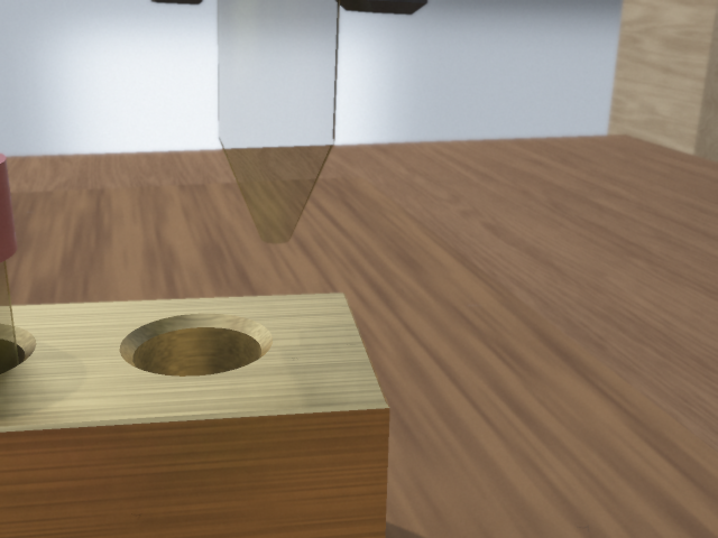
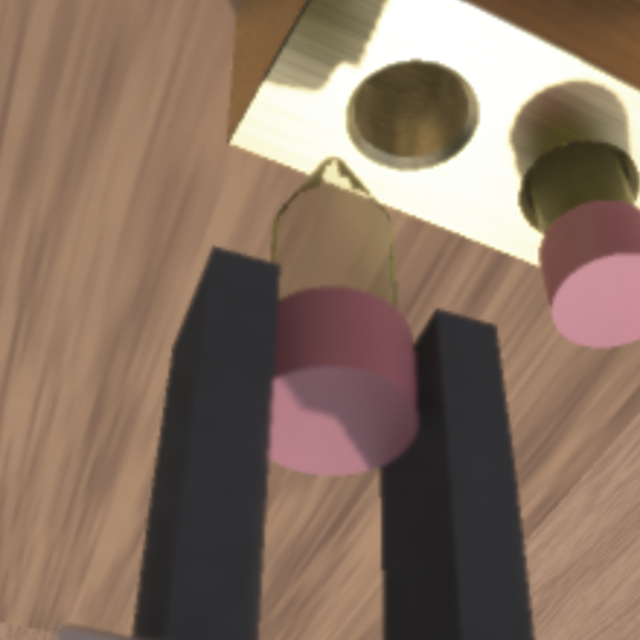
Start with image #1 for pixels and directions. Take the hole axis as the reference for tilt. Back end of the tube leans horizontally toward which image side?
Right
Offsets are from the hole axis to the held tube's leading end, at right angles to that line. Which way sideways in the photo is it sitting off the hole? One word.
right
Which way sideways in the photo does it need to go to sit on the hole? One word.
left
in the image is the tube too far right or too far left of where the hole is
too far right
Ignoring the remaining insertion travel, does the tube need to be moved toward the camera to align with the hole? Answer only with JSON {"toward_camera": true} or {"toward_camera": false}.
{"toward_camera": true}
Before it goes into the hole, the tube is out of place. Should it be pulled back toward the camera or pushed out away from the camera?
Pulled back
